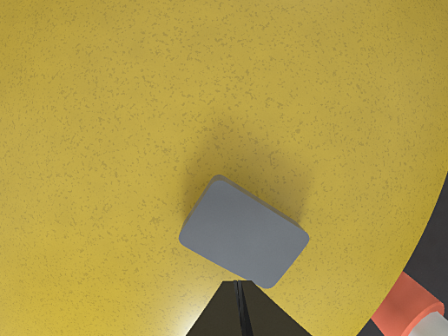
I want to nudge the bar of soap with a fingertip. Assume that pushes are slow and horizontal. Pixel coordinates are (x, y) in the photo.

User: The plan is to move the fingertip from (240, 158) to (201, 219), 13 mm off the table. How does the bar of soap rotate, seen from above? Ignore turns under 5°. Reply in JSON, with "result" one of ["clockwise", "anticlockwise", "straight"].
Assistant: {"result": "anticlockwise"}
